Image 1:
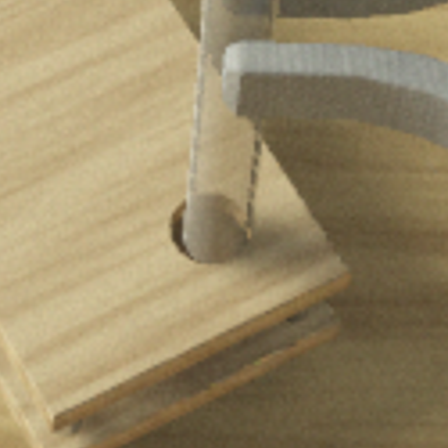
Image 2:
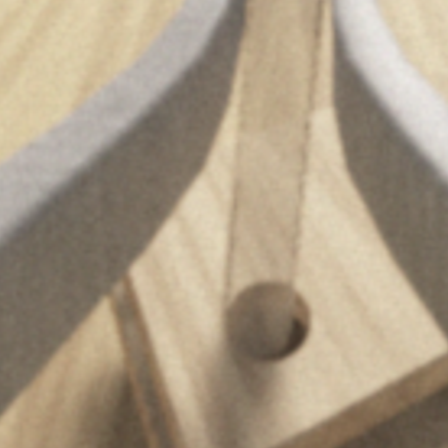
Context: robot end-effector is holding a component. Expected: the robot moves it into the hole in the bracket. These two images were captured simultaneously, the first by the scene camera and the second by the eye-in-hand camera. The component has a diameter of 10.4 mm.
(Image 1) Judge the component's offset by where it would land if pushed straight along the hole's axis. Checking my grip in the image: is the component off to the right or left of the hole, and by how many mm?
Right, 1.3 mm
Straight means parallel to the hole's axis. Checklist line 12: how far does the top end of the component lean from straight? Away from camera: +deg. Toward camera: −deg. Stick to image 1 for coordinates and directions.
4.7°
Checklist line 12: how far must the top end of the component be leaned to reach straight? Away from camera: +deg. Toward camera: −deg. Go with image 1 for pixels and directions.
-4.7°
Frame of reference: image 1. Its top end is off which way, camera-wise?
Away from the camera.
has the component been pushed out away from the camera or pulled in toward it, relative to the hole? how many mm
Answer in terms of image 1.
pulled in toward the camera, 1.8 mm
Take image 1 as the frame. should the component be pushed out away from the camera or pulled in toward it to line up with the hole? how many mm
pushed out away from the camera, 1.8 mm
